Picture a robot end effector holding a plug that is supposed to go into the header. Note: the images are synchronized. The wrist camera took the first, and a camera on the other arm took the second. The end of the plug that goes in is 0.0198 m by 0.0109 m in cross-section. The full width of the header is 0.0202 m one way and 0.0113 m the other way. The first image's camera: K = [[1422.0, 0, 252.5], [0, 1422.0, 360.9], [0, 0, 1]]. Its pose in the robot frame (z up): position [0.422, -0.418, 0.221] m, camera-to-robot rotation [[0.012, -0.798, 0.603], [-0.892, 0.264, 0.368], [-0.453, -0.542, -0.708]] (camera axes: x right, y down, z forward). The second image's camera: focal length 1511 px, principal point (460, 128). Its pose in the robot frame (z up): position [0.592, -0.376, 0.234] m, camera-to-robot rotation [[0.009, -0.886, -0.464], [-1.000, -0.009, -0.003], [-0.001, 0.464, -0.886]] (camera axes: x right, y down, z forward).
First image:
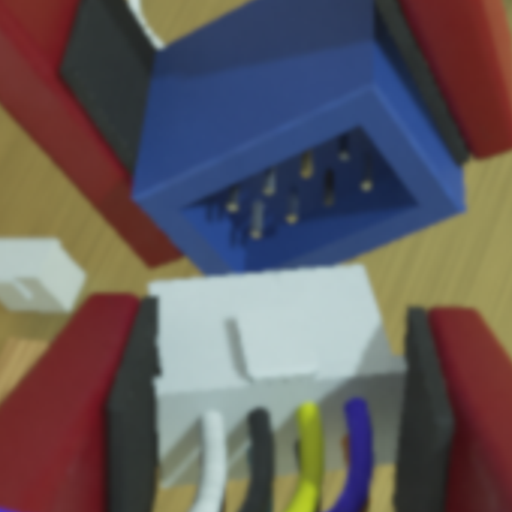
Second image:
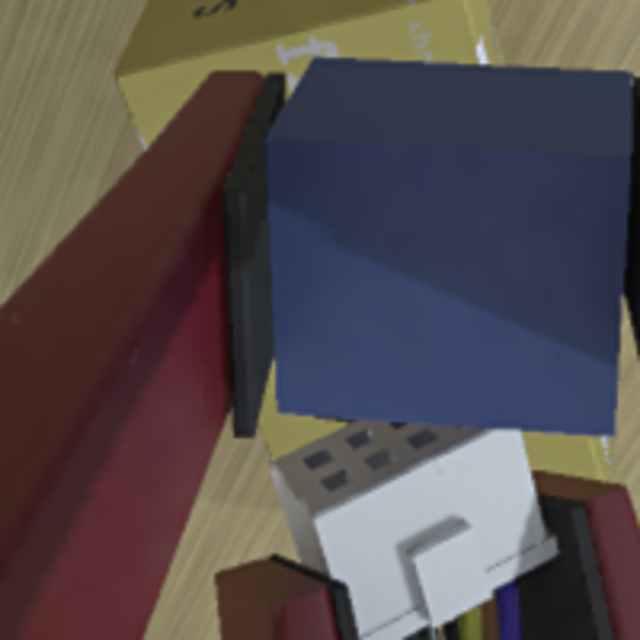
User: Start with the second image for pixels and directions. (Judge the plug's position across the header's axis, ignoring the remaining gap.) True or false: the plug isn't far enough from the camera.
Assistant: False
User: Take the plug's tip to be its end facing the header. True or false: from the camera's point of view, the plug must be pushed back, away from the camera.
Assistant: False
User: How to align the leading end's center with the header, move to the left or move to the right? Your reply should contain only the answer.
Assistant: Right
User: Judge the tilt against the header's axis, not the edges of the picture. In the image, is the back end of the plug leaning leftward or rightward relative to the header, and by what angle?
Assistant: Rightward, 13°
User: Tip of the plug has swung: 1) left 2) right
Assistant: 1
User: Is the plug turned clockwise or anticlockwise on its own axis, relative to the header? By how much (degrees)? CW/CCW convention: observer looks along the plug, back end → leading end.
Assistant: 34 degrees clockwise
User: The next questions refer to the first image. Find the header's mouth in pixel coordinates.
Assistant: (298, 207)
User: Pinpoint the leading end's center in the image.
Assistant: (255, 317)
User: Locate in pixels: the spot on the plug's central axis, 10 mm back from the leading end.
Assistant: (272, 389)
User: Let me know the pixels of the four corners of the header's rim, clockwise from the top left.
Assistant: (177, 209), (360, 124), (420, 205), (242, 281)
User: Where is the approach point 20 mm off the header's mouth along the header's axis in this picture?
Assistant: (290, 363)
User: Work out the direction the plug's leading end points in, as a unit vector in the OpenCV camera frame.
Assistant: [-0.15, -0.67, 0.73]
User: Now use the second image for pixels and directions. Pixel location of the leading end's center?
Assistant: (391, 438)
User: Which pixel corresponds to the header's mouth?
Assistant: (456, 369)
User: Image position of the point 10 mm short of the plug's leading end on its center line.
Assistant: (416, 530)
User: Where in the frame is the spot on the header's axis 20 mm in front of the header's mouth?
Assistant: (455, 563)
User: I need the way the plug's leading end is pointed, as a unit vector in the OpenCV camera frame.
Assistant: [-0.22, -0.90, -0.37]
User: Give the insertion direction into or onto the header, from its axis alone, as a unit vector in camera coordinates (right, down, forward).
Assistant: [0.01, -0.92, -0.38]
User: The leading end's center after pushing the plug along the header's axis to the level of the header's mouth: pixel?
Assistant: (390, 347)
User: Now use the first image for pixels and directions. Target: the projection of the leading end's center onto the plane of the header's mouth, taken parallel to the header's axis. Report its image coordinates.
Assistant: (260, 248)
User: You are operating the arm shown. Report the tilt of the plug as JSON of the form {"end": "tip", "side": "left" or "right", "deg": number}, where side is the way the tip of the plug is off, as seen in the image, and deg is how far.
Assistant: {"end": "tip", "side": "left", "deg": 11}
